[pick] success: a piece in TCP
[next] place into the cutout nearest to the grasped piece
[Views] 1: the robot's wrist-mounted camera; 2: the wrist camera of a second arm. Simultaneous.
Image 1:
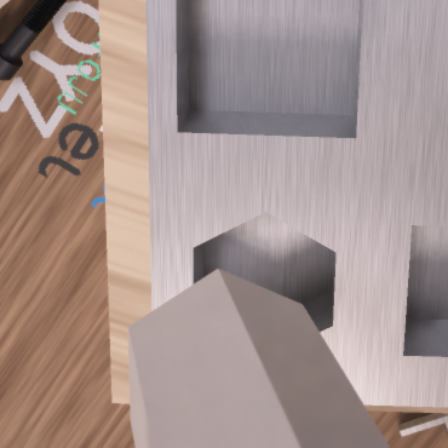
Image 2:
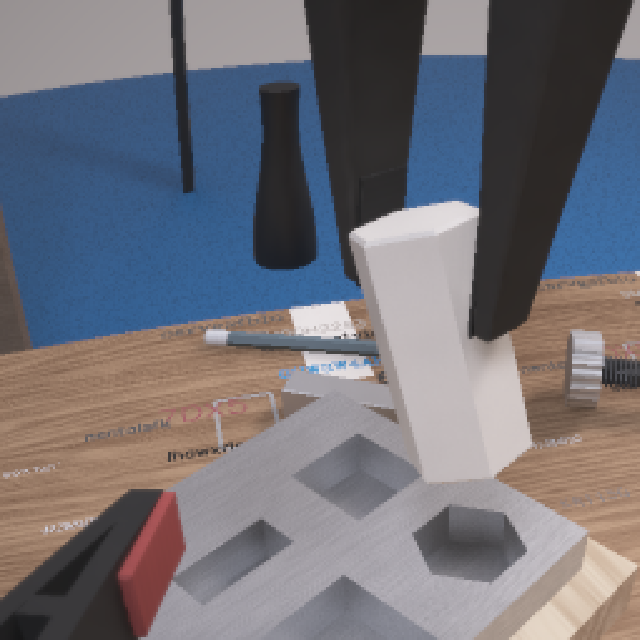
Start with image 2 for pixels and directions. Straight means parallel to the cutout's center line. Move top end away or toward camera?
toward

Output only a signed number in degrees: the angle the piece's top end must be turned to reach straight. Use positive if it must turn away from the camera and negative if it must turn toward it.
-10

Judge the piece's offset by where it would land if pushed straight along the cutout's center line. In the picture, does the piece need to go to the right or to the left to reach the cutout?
It needs to go to the right.

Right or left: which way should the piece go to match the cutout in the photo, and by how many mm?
Right, 1.7 mm

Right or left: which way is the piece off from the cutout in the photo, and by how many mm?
Left, 1.7 mm

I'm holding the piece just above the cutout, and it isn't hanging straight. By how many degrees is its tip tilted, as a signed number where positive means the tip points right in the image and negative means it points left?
15°

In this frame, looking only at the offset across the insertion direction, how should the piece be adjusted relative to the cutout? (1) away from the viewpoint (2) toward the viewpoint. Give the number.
1
